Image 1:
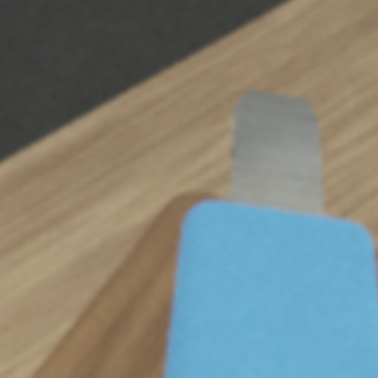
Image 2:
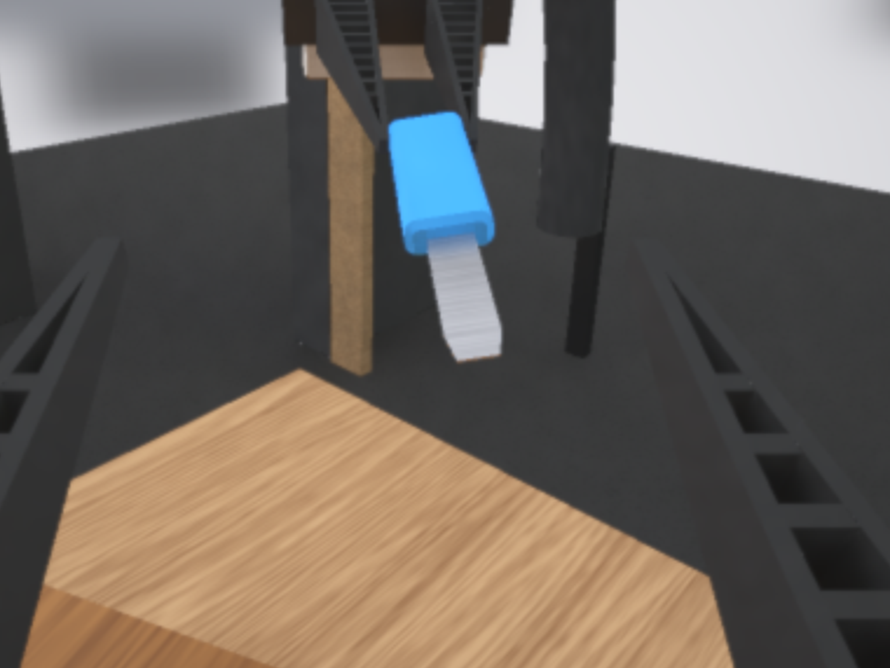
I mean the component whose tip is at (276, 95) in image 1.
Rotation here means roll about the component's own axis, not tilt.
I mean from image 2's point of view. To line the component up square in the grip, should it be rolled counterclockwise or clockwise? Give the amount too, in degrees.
9° clockwise
